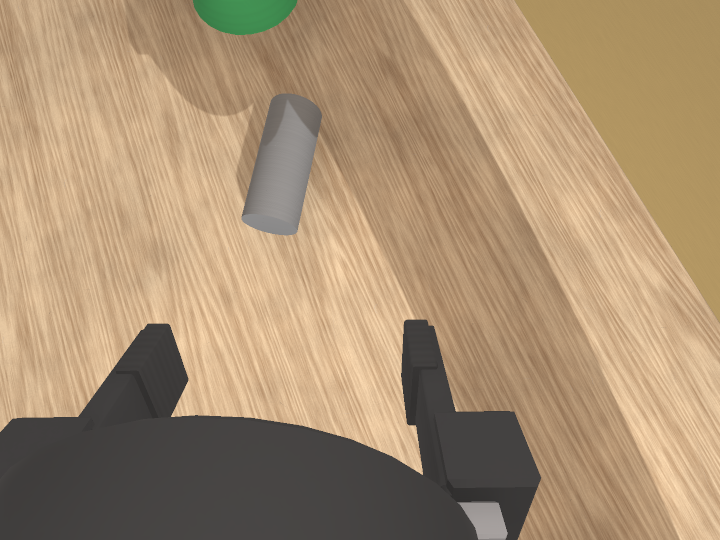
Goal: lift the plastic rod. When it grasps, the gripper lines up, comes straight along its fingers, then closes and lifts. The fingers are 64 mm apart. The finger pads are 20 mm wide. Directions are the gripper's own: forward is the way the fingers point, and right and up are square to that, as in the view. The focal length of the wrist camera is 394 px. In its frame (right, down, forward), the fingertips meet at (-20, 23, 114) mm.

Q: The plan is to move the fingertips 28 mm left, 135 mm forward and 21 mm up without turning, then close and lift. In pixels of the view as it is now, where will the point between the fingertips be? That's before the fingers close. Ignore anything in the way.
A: (271, 153)

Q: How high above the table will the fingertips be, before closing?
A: 39 mm

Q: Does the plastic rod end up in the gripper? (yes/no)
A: no
